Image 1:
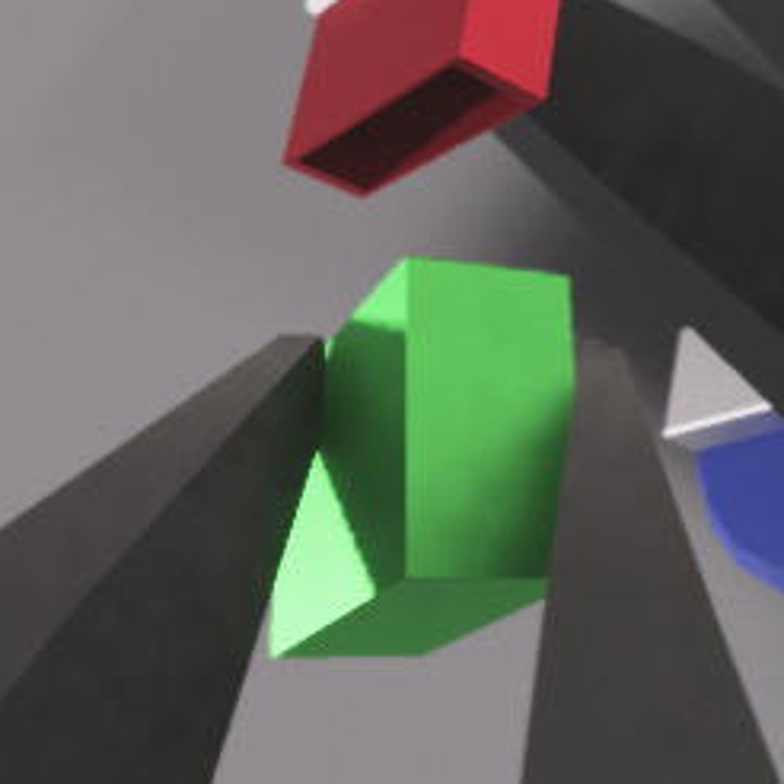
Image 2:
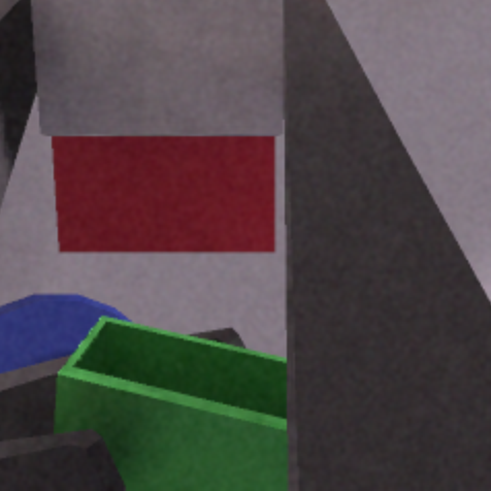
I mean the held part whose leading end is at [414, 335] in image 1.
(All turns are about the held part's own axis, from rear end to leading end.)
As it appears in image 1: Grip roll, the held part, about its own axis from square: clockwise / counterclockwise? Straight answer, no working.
clockwise

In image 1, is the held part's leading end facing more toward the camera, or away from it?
away

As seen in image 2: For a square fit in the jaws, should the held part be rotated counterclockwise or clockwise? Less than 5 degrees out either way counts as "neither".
clockwise

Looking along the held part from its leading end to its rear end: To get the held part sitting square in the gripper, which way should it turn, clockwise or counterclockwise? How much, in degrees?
clockwise, 27 degrees

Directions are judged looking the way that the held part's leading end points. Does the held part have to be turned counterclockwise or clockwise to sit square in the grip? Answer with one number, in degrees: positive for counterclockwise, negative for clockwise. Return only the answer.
27
